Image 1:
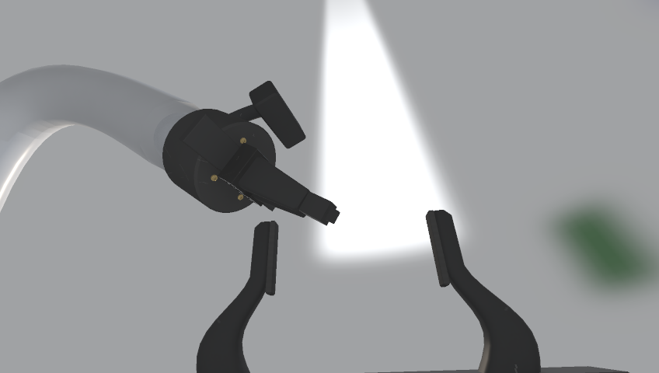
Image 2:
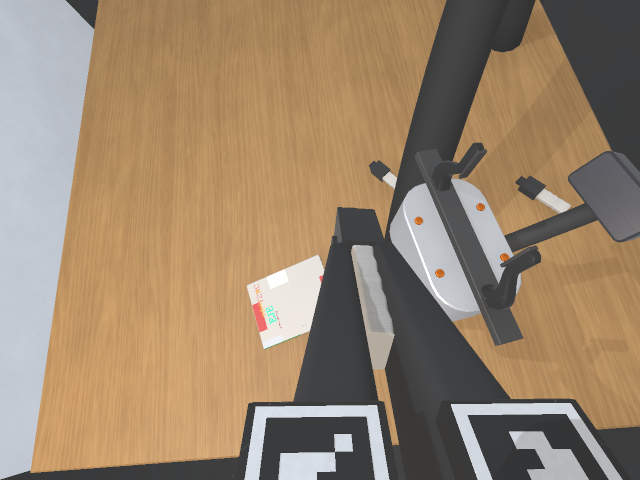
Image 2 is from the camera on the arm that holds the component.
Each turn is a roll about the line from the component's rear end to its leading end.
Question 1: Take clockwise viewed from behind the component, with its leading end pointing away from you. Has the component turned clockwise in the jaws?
Yes

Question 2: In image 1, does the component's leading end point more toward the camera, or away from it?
Toward
